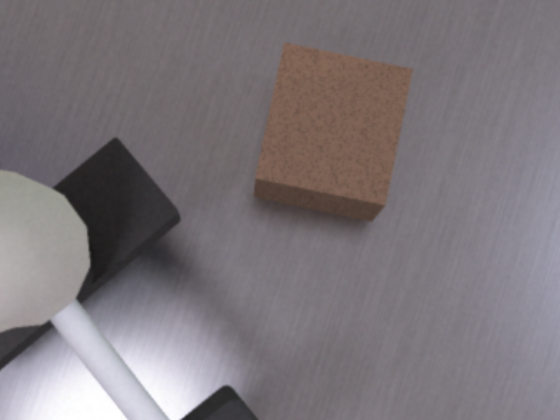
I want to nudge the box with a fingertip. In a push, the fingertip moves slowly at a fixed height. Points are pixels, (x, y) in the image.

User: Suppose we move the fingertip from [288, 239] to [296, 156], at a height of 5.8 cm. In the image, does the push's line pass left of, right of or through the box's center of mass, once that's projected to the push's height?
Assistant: Left of it

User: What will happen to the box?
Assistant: It slides, and turns clockwise by about 15° (seen from above).
